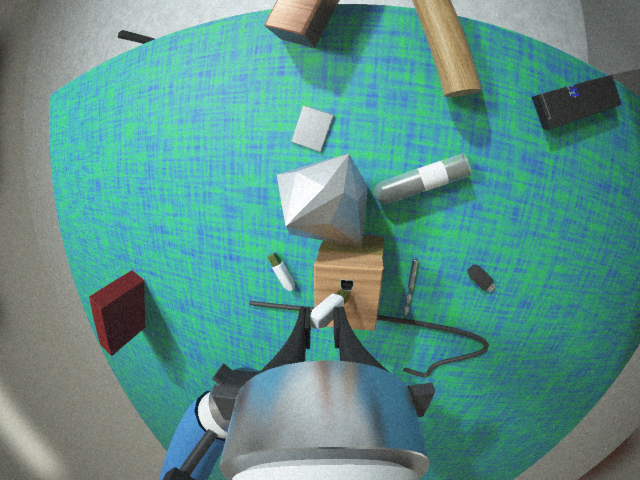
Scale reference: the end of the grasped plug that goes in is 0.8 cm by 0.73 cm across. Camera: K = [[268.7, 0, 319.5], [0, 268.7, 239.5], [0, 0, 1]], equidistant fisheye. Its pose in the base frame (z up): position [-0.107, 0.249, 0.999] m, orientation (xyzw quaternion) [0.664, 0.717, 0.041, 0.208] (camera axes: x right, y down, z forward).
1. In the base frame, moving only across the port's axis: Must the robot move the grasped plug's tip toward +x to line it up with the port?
No
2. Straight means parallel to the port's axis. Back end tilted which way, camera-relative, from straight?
Toward the camera.
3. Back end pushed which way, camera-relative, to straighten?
Away from the camera.
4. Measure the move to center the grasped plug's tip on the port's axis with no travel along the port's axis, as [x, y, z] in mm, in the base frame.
[-7.0, 0.6, -0.1]
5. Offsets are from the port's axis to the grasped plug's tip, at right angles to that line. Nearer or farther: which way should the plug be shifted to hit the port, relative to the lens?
Nearer
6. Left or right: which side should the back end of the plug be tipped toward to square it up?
Right
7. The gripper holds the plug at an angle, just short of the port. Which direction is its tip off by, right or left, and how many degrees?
Right, 22 degrees
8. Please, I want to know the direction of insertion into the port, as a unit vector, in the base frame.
[0.00, -0.09, -1.00]
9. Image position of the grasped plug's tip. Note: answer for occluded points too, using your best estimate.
(345, 294)
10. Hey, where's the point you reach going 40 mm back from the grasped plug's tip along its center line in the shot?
(315, 322)
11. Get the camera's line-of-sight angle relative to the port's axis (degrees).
30 degrees
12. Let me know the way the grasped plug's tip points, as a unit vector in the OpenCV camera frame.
[0.51, -0.23, 0.83]
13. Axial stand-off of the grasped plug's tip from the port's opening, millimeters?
2 mm
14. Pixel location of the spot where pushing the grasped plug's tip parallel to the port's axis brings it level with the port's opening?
(345, 293)
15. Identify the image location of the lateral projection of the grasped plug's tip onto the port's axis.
(346, 286)
